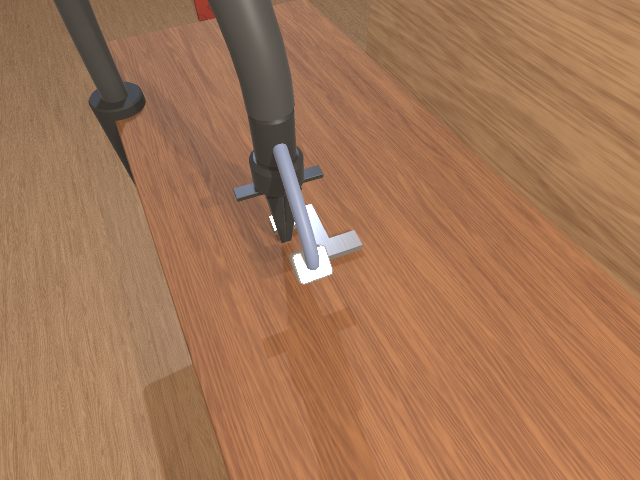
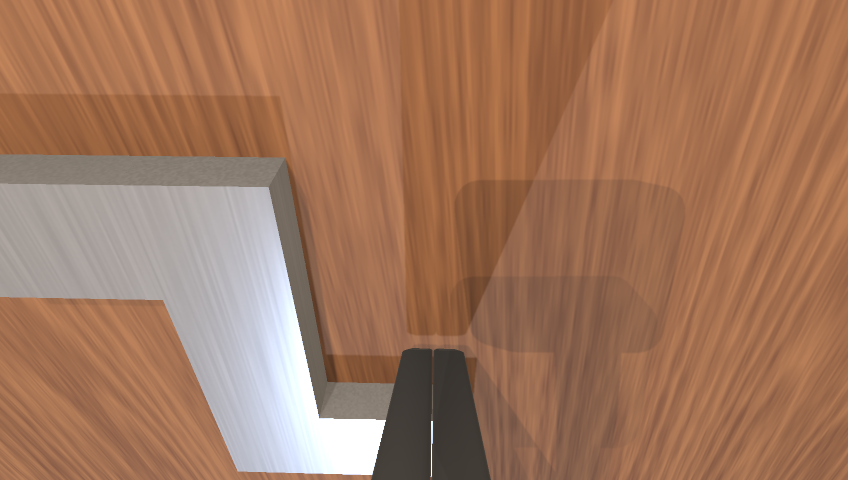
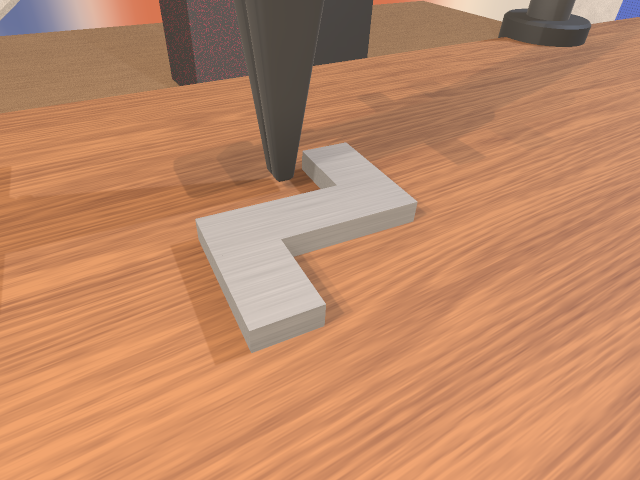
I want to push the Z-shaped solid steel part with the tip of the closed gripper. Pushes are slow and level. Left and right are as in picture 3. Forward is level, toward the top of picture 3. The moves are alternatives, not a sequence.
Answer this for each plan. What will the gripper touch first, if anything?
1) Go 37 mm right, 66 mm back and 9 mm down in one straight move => The Z-shaped solid steel part
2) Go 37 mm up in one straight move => Nothing
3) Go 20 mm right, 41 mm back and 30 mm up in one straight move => Nothing
